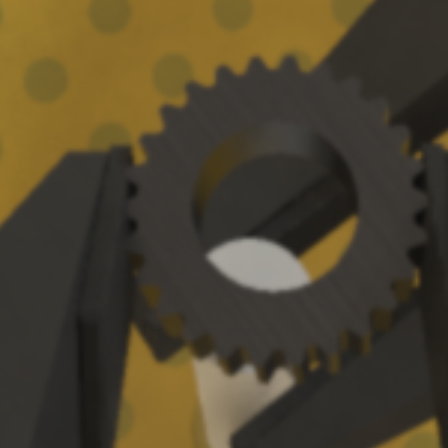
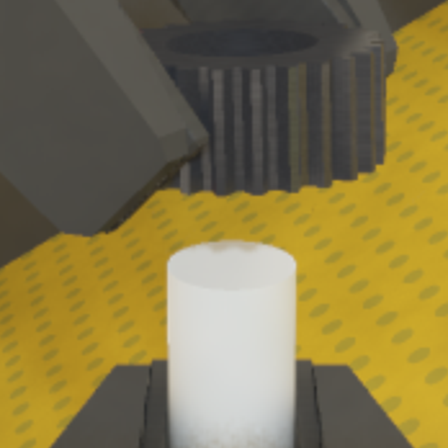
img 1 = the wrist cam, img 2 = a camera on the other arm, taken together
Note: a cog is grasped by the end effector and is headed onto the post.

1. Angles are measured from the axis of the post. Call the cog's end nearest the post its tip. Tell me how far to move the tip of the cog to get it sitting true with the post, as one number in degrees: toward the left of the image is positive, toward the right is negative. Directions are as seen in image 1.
2°

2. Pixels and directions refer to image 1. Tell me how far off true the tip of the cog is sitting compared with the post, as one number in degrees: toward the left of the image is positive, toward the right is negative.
-2°

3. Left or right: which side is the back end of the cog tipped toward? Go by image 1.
Left

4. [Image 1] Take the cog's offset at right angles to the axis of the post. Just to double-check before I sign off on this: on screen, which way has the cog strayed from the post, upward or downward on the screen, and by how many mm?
Upward, 3.8 mm

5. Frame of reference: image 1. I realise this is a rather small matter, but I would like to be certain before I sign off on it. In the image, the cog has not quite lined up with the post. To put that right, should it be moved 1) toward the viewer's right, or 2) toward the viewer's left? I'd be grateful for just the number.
2

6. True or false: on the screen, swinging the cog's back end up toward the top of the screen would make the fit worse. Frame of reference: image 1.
False

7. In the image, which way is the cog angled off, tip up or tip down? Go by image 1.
Tip up
